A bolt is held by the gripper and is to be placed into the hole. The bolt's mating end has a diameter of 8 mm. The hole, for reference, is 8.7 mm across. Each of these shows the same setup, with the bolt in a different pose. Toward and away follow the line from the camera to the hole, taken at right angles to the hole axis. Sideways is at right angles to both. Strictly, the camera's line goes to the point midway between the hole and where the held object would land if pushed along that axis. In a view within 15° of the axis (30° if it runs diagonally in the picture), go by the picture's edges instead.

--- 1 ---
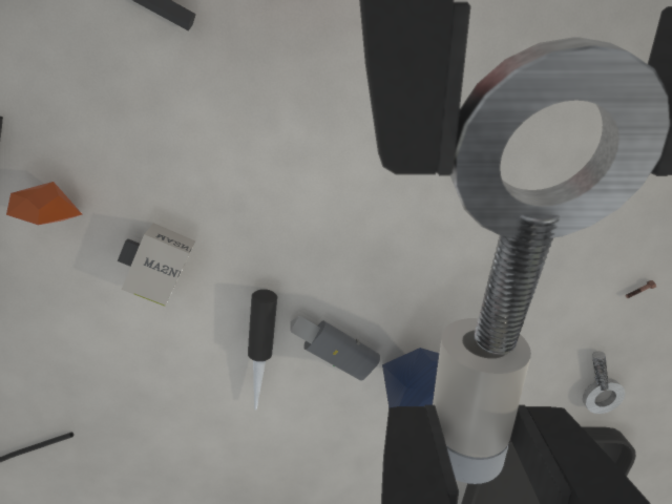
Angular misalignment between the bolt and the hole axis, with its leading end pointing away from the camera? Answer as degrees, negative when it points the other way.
9
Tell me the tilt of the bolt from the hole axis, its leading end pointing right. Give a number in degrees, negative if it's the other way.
-4
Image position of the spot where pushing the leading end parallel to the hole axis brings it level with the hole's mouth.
(493, 343)
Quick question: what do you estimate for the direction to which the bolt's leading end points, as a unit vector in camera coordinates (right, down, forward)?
[0.00, 0.80, 0.60]

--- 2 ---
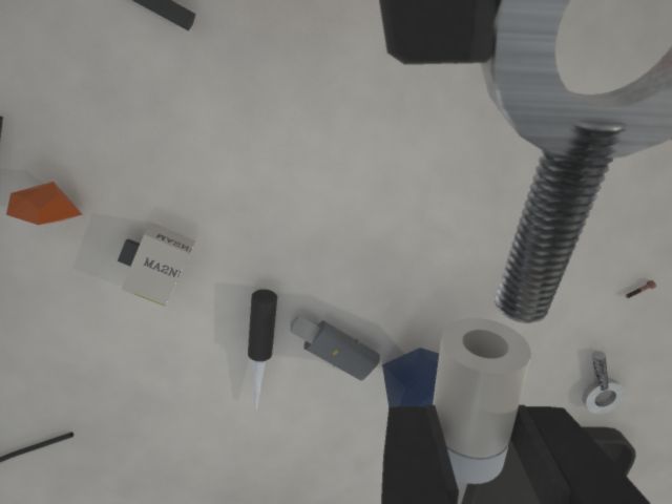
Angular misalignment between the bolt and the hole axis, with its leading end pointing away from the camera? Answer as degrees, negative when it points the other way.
7
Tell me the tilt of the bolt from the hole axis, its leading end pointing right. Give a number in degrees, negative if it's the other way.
-5
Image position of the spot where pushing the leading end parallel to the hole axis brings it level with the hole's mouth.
(502, 386)
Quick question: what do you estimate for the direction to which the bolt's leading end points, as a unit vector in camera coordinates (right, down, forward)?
[-0.04, 0.81, 0.58]

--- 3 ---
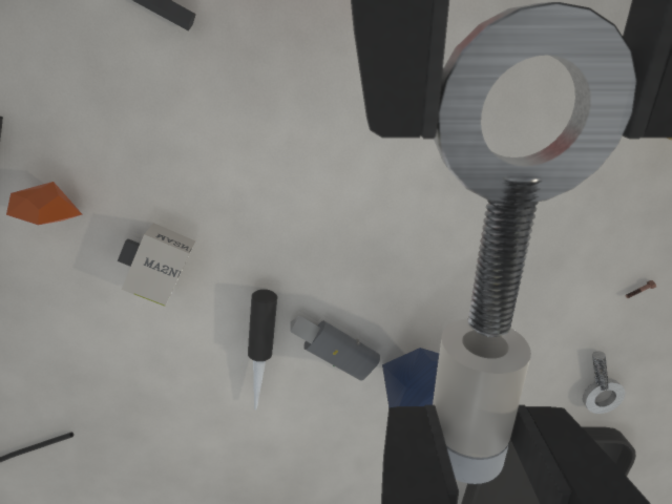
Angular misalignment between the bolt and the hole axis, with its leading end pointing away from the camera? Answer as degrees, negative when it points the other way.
0
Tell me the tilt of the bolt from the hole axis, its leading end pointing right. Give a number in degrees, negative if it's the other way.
0
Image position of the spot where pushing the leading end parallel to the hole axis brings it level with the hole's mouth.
(485, 343)
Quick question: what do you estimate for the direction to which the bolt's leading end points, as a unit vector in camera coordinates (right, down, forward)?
[0.00, 0.89, 0.46]

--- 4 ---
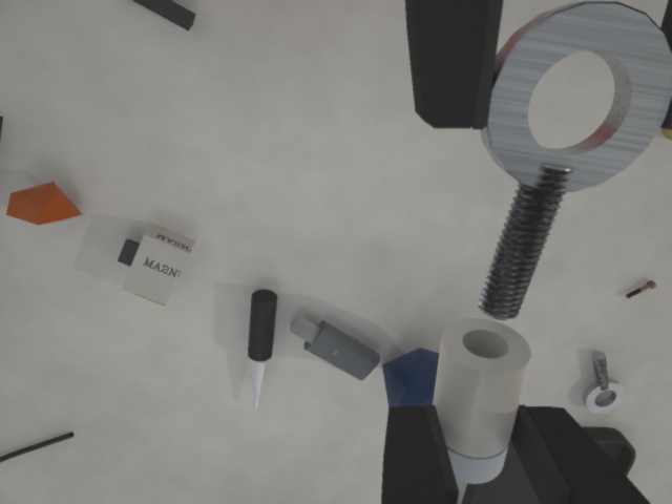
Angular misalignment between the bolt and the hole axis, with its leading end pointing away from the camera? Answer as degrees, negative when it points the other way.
-4
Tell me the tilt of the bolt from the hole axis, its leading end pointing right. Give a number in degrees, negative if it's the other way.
-7
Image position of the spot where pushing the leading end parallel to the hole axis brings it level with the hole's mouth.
(492, 330)
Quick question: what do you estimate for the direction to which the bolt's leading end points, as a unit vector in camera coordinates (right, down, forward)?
[-0.15, 0.89, 0.44]

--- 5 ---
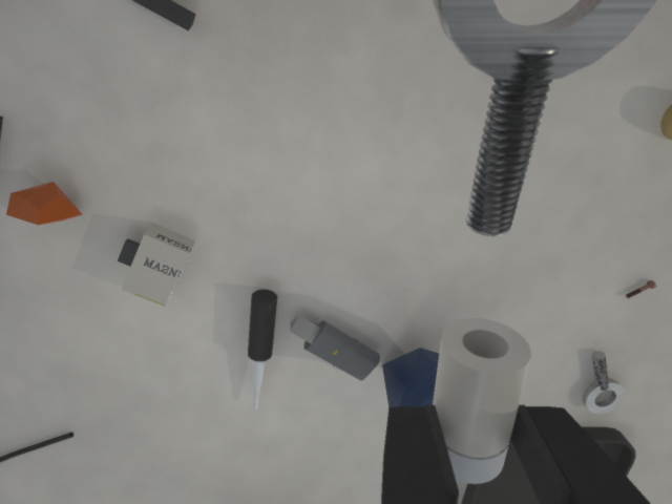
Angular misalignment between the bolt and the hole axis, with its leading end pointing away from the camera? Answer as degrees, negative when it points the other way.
11
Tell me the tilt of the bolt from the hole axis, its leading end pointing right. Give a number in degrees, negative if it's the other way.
-3
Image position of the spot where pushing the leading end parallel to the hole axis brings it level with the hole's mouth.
(470, 331)
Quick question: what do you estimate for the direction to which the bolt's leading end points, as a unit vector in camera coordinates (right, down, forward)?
[0.01, 0.78, 0.63]

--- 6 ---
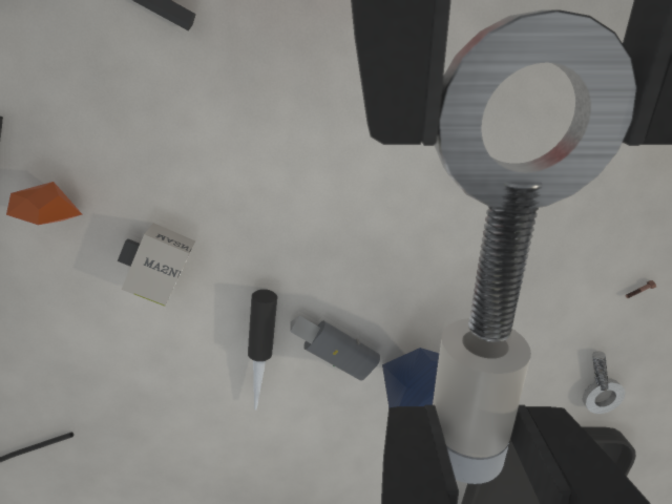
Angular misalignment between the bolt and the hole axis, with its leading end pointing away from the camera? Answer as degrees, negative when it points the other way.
0
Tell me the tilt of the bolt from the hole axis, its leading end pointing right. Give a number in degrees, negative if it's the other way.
0
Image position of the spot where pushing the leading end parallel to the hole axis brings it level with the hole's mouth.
(486, 344)
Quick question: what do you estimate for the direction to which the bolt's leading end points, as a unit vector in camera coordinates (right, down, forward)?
[0.00, 0.89, 0.46]

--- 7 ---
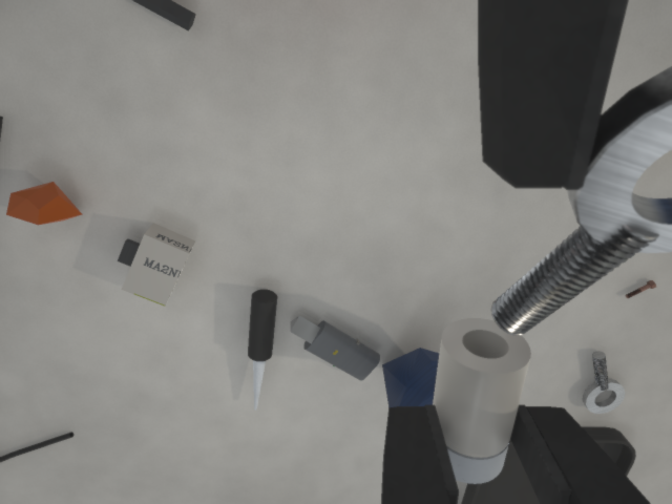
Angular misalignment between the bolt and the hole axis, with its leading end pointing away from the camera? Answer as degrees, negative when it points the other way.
17
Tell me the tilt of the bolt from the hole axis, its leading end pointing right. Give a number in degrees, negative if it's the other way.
-26
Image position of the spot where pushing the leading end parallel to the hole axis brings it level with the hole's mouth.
(503, 343)
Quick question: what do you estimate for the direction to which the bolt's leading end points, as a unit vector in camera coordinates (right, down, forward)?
[-0.29, 0.57, 0.76]

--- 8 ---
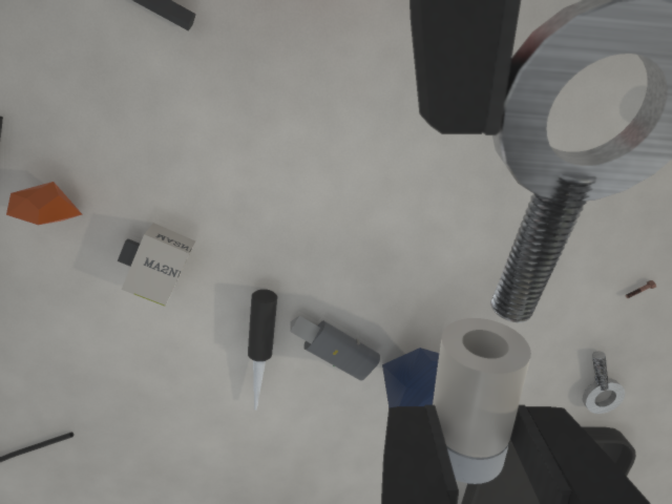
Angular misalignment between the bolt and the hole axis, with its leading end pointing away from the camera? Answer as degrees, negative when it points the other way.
7
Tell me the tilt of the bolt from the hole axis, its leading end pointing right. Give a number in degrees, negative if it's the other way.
-8
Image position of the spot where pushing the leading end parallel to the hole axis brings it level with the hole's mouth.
(505, 334)
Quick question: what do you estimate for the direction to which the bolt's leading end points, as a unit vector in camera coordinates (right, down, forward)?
[-0.08, 0.79, 0.60]
